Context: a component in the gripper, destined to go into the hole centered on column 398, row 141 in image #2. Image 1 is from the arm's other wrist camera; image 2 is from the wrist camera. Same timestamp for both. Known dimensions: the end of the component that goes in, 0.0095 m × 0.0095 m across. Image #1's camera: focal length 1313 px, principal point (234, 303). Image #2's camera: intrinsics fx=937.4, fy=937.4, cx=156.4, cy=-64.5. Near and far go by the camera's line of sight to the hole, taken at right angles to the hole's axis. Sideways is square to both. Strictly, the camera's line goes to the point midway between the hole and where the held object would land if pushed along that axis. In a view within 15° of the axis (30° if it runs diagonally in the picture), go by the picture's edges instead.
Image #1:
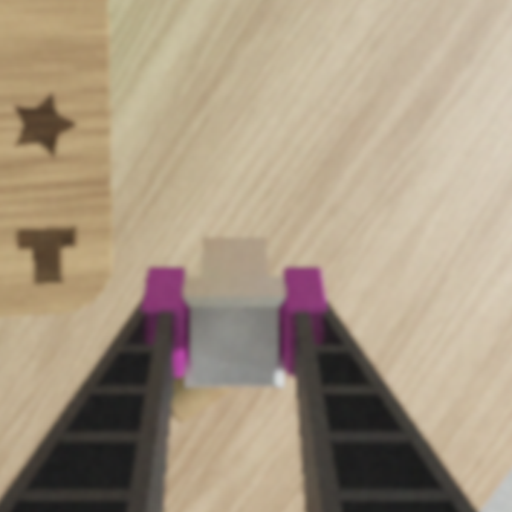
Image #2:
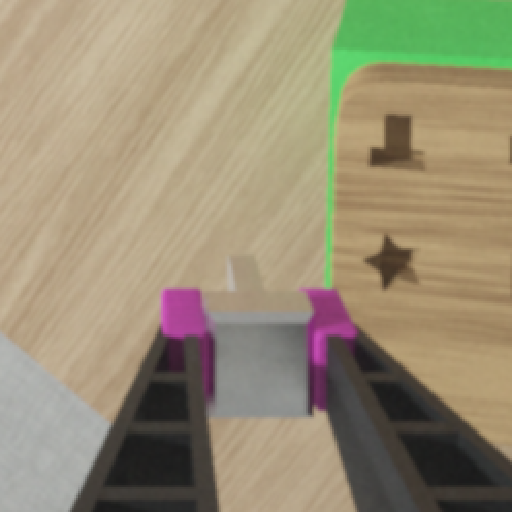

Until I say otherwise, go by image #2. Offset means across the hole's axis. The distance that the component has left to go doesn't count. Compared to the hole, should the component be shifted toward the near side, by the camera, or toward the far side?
Toward the near side, 15 mm.
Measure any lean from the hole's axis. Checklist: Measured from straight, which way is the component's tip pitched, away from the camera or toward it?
The tip is pitched 4° away from the camera.
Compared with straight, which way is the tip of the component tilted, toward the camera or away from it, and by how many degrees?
Away from the camera, 4°
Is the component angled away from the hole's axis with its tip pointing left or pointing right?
left
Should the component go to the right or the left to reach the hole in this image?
The right
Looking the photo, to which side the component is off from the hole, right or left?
Left
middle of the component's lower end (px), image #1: (234, 266)
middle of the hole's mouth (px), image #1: (47, 256)
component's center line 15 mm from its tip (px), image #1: (234, 307)
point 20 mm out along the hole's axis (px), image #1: (59, 294)
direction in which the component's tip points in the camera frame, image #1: [0.00, -0.41, 0.91]
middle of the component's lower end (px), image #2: (241, 285)
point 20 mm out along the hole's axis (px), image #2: (400, 170)
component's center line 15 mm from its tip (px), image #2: (251, 326)
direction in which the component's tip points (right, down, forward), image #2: [0.00, 0.00, 1.00]
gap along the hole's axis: 46 mm
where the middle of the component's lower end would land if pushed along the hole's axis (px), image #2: (273, 193)
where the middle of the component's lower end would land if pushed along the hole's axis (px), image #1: (177, 183)
